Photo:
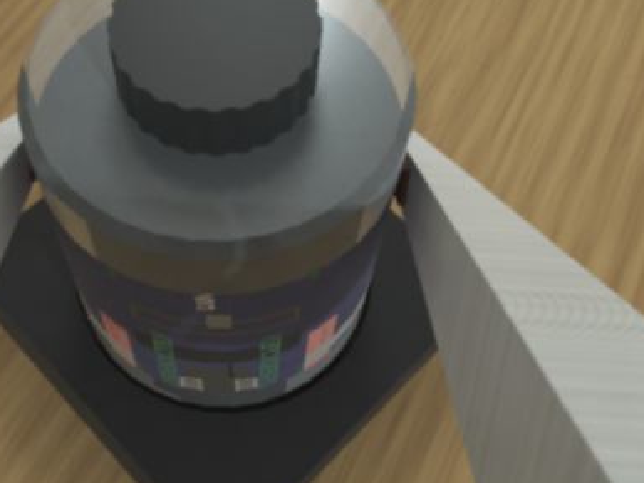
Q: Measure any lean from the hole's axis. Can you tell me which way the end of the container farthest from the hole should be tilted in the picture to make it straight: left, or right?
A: Right

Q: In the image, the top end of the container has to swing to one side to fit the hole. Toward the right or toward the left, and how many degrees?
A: Toward the right, 3°

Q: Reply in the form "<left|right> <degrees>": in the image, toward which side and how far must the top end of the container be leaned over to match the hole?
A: right 3

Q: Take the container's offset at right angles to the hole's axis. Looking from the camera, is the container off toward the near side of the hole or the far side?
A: Near side

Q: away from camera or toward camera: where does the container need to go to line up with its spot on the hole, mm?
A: away from camera, 1.8 mm
